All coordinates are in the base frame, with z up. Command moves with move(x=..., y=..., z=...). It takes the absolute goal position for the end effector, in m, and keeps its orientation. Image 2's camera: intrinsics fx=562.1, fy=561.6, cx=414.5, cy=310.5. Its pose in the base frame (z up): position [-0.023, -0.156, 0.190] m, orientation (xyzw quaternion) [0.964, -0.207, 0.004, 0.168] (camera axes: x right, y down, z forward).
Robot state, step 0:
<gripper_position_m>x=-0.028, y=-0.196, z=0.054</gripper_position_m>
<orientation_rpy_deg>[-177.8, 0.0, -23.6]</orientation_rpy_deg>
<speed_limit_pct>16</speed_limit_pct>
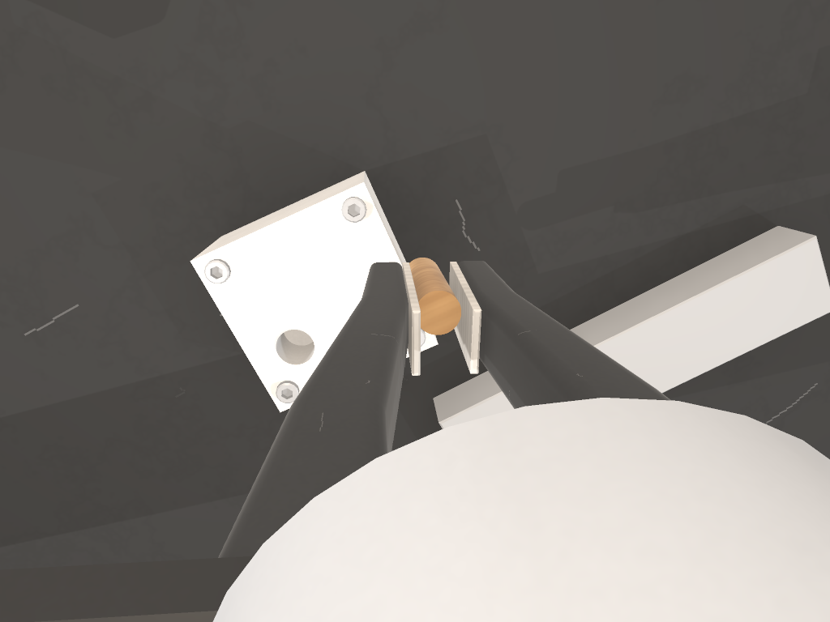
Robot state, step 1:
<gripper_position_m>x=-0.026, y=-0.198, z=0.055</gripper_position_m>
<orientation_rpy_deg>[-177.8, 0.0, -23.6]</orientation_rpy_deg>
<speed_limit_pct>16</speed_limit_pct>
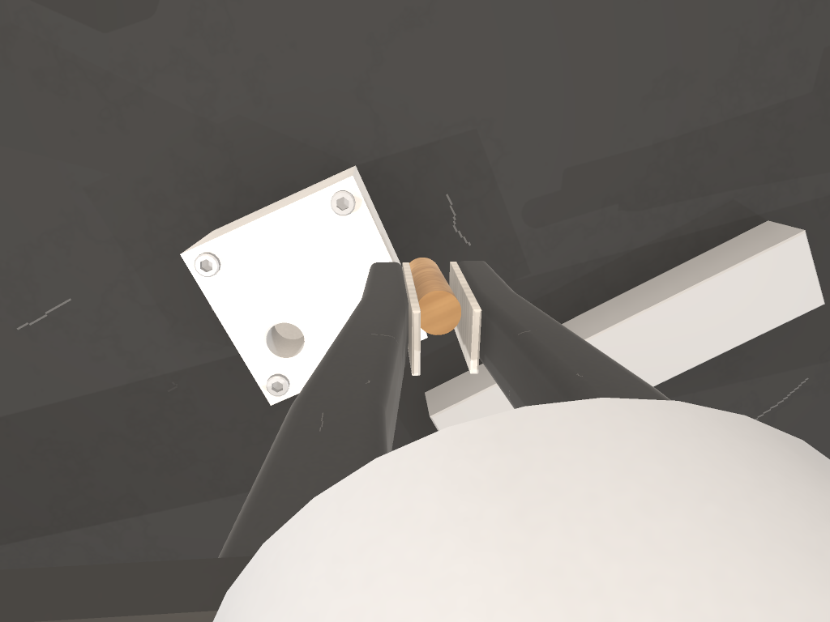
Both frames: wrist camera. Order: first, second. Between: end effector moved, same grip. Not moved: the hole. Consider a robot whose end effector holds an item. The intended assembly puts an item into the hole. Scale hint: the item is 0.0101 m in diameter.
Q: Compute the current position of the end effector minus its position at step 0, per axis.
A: x=0.002, y=-0.002, z=0.001
